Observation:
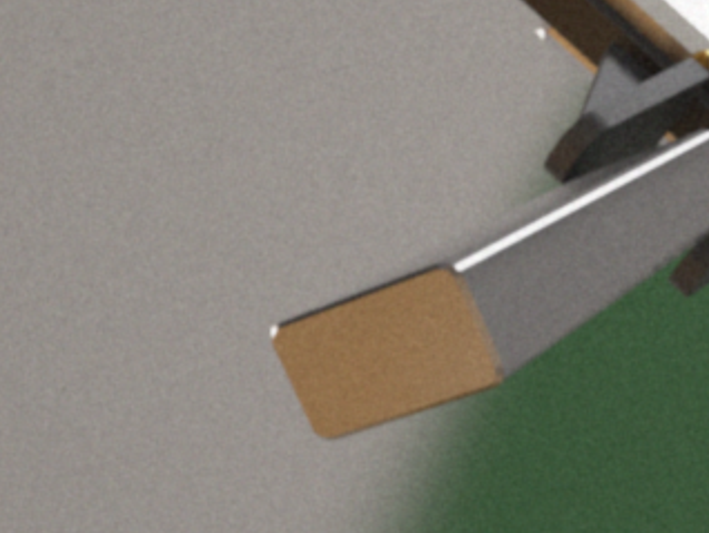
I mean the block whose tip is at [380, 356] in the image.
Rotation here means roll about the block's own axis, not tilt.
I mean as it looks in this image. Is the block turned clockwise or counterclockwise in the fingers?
Clockwise
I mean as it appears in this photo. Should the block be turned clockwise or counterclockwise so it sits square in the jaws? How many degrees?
Counterclockwise, 28 deg
